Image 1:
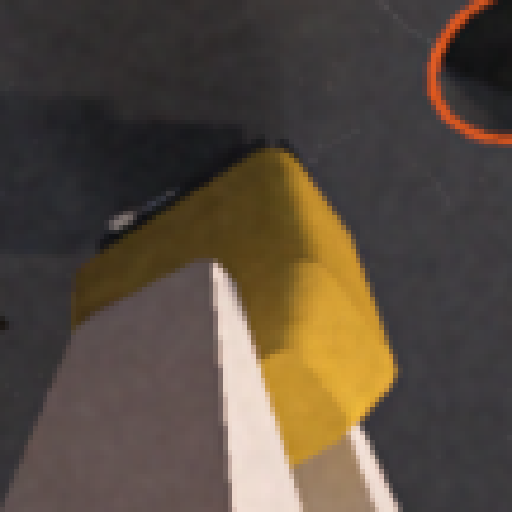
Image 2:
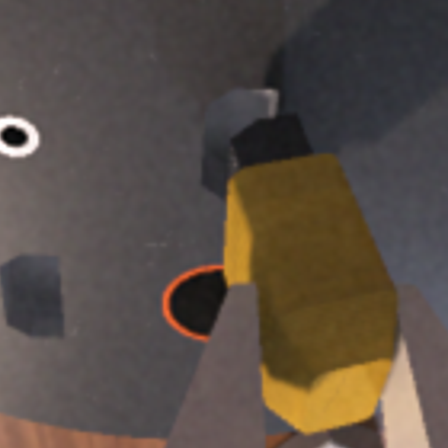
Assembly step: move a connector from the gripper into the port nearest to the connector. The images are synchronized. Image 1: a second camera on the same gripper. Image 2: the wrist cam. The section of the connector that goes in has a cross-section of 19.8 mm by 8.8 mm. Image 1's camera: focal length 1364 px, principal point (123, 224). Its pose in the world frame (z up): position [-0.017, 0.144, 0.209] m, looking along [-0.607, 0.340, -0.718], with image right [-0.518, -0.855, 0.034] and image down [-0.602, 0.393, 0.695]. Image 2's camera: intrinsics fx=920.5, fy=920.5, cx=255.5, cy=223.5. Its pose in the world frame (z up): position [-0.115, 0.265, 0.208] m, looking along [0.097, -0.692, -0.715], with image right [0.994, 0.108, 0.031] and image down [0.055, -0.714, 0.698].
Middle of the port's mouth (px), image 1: (217, 210)
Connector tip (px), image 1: (204, 220)
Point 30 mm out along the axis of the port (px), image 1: (246, 452)
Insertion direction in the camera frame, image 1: [-0.03, -0.70, 0.72]
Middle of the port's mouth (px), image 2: (237, 148)
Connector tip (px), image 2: (258, 166)
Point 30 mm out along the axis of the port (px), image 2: (241, 312)
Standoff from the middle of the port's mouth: 3.8 mm
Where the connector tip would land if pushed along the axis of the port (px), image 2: (257, 148)
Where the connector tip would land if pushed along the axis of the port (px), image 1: (202, 194)
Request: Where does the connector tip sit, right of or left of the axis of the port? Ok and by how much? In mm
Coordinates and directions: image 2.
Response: Right, 2.9 mm
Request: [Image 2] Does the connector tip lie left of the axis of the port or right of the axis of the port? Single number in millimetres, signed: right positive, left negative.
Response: +2.9
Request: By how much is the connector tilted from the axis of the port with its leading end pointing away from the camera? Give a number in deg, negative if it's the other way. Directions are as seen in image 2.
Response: -10
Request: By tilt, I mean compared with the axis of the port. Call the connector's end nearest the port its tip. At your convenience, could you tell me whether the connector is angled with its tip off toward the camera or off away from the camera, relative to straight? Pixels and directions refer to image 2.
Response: Toward
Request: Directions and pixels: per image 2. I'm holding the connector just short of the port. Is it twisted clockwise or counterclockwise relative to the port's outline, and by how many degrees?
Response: Counterclockwise, 3 degrees.
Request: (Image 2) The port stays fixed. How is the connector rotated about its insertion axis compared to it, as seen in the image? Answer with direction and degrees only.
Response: counterclockwise 3 degrees
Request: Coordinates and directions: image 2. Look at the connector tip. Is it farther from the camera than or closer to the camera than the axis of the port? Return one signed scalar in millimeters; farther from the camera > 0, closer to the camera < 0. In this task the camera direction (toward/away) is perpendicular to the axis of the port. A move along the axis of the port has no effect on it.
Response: +0.2
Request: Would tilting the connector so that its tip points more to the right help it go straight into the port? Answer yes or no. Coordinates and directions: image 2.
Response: yes
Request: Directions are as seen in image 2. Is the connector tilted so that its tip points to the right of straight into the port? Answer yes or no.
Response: no
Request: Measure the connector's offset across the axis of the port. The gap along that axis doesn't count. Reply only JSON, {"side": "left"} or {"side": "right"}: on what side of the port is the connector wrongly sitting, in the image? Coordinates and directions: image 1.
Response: {"side": "left"}
